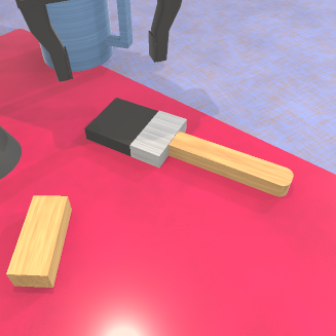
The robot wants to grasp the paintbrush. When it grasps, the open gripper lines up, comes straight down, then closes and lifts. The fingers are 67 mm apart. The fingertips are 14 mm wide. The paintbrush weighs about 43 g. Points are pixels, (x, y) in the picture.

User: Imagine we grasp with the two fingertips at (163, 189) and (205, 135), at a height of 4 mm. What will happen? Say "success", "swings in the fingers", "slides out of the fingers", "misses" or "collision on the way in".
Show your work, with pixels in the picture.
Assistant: Way in: clear.
The fingers overlap it by 8 mm from their tips.
Width at the pads: 18 mm
Once gripped, the pads press on it head-on.
Weight: about 43 g
Center of mass: (166, 140), 23 mm horizontally from the middle of where it's gripped
The pads can hold that.
Answer: success
